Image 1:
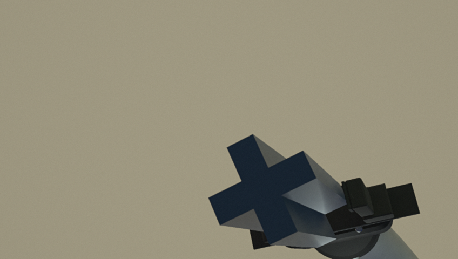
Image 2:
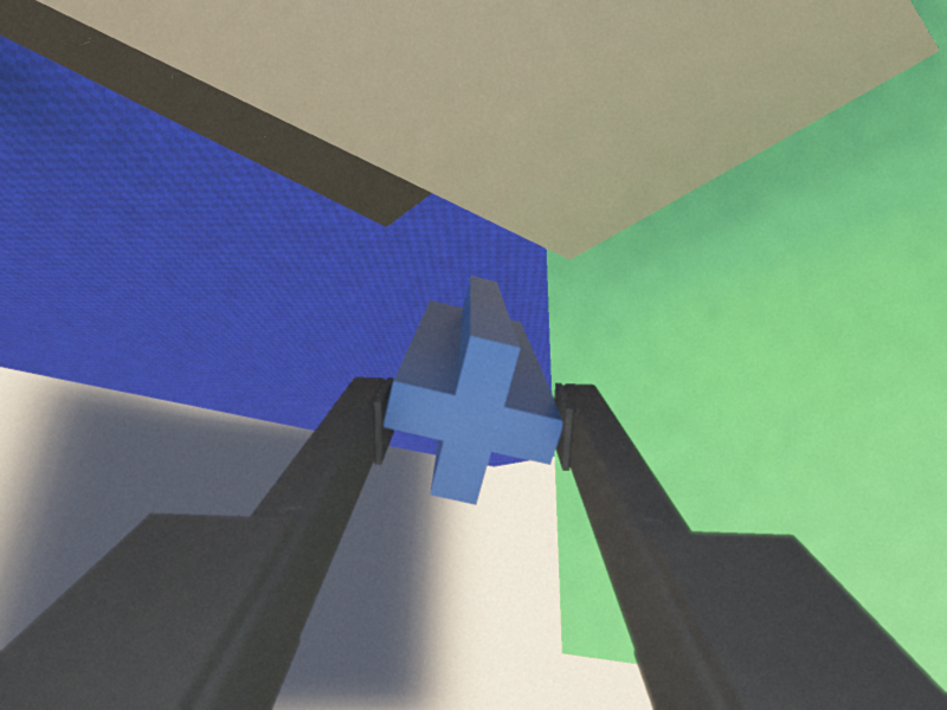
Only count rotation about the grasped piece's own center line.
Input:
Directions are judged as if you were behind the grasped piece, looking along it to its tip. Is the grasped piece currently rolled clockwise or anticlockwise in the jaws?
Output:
clockwise

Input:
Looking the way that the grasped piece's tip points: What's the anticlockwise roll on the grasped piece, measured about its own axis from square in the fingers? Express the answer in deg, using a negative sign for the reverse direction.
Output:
-12

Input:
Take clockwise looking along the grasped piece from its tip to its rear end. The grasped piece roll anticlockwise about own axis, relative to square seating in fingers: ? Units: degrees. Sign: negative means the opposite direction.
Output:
+12
